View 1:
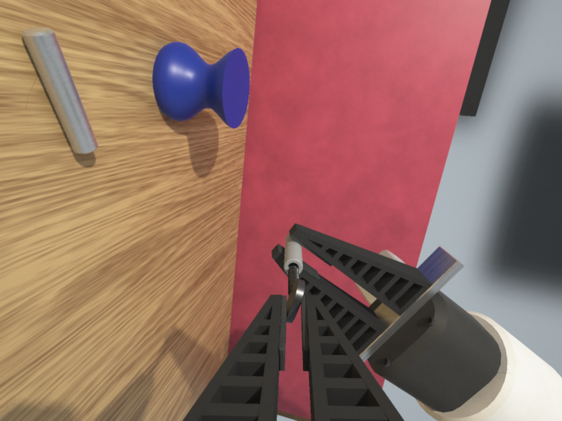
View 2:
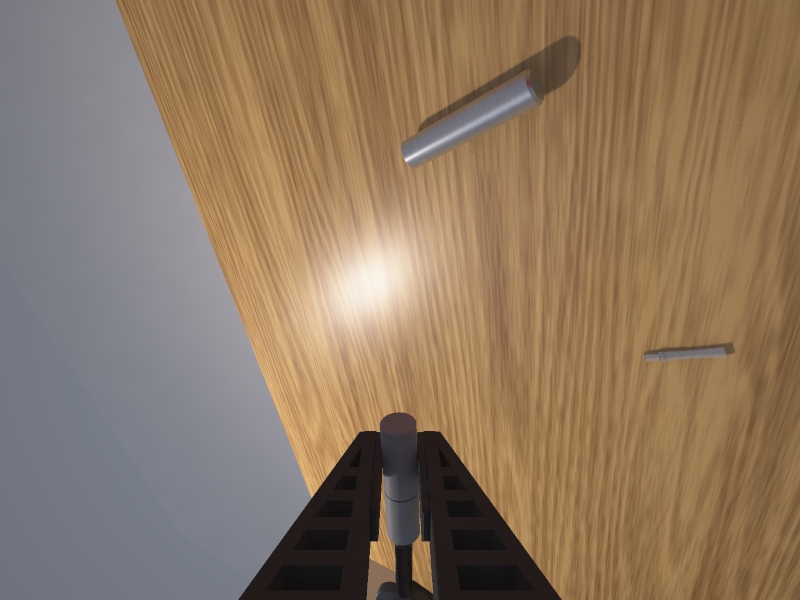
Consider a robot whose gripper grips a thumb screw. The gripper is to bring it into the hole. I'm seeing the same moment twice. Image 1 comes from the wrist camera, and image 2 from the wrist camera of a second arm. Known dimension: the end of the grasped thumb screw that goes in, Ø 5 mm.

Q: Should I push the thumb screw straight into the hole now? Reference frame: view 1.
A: Yes. It's lined up and straight, so slide it straight in.
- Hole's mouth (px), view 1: (293, 267)
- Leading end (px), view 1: (293, 270)
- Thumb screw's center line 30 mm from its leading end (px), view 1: (294, 306)
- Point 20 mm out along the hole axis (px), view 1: (293, 289)
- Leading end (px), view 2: (403, 540)
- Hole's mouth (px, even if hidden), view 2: (403, 532)
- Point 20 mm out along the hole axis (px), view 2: (406, 583)
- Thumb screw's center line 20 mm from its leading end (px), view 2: (404, 590)
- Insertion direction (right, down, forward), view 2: [-0.04, -0.93, -0.37]
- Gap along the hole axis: 3 mm
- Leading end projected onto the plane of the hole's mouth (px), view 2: (403, 532)
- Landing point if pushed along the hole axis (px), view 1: (293, 267)
